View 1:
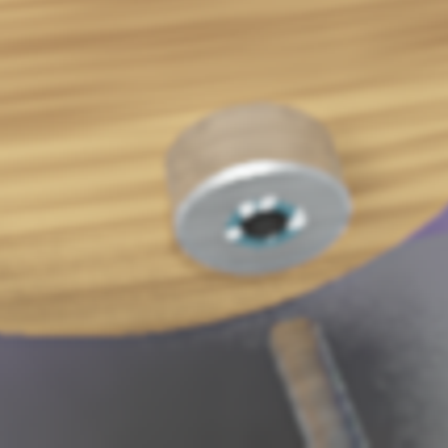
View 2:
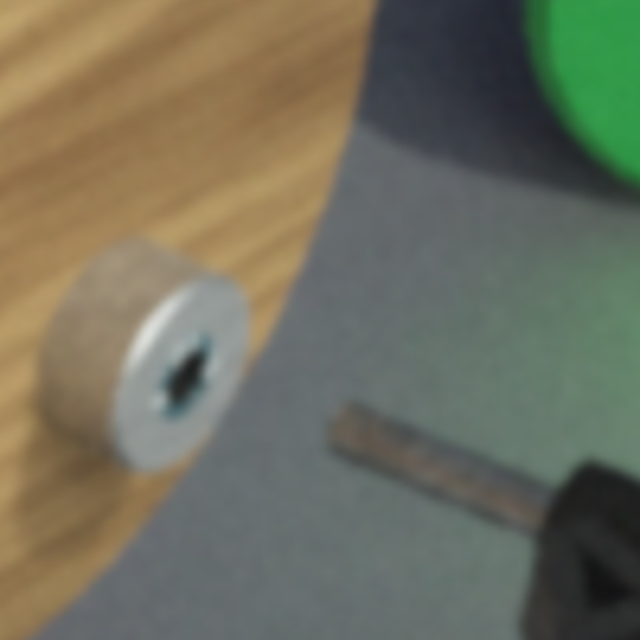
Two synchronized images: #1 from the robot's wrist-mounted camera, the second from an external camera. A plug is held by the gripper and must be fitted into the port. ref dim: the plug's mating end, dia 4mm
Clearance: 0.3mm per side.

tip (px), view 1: [291, 328]
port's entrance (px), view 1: [264, 224]
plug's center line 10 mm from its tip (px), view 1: [330, 428]
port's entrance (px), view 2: [186, 377]
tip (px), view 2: [337, 425]
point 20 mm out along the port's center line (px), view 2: [417, 495]
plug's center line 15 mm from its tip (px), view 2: [529, 506]
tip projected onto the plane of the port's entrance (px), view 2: [190, 350]
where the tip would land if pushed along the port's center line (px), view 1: [263, 208]
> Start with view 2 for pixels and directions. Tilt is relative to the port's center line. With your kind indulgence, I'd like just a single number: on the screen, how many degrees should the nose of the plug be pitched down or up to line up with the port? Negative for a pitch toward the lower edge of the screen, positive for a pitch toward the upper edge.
+4°
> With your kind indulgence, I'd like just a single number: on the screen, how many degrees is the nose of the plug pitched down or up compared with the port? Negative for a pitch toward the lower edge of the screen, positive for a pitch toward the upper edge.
-4°
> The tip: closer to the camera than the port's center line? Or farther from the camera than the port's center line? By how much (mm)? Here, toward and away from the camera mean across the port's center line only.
closer, 1.2 mm
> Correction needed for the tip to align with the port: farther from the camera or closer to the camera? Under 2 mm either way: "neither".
neither
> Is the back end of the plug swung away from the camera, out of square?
Yes
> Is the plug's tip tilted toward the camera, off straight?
Yes.
